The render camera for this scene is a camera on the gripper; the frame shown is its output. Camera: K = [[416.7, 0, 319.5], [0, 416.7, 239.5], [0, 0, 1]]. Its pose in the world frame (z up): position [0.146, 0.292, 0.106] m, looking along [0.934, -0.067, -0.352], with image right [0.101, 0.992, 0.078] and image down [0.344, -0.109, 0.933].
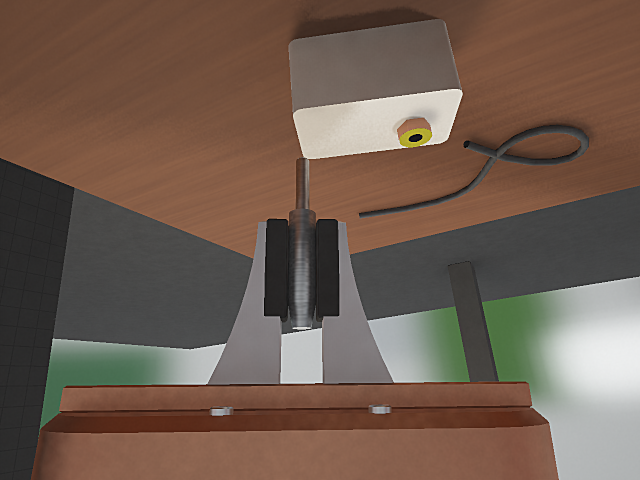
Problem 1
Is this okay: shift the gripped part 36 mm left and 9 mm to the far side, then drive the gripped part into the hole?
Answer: No. That move goes the wrong way. Tilt the gripped part's rear end 4 degrees right, pivoting on its tip. Shift the gripped part 36 mm right and 9 mm to the far side. Then push it straight in.
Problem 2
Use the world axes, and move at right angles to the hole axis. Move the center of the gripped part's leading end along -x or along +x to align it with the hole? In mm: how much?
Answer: 7 mm +x
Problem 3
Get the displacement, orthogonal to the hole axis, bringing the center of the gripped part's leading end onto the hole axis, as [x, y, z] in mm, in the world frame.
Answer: [6.8, 36.1, 0.0]
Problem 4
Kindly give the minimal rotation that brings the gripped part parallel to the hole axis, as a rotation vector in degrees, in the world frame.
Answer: [-4, -2, 0]
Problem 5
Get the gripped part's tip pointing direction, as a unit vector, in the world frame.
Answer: [-0.03, 0.07, -1.00]
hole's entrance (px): (415, 138)
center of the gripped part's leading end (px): (302, 159)
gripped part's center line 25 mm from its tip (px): (302, 236)
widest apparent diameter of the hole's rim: 15 px
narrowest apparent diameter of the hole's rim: 8 px
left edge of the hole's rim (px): (408, 139)
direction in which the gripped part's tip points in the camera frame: [-0.01, -0.95, 0.32]
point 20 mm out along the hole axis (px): (426, 193)
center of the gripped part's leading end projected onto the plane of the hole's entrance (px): (301, 140)
